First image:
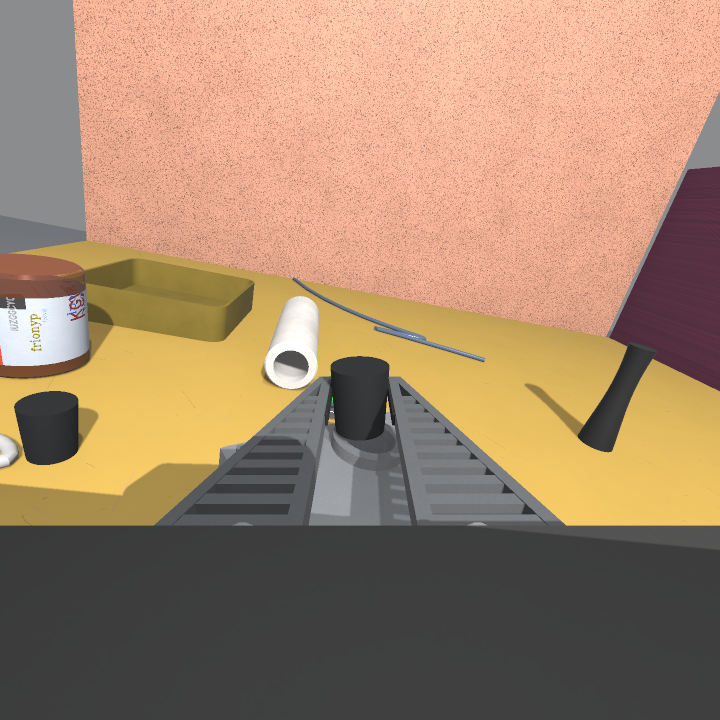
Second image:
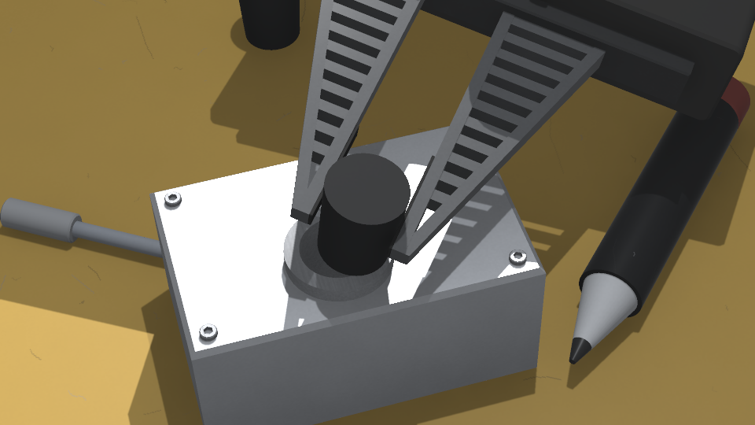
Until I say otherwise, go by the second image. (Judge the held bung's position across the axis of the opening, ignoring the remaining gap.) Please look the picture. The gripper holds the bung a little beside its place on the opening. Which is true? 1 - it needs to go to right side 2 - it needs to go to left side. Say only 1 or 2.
2
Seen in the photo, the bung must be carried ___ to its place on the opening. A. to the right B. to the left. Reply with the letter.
B
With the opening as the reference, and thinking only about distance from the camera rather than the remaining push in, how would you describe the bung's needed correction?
Further from the camera
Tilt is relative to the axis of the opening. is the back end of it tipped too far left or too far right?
right
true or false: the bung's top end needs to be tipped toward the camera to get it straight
false
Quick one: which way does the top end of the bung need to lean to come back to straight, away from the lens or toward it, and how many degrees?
Away from the lens, 7°
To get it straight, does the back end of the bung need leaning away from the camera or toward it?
Away from the camera
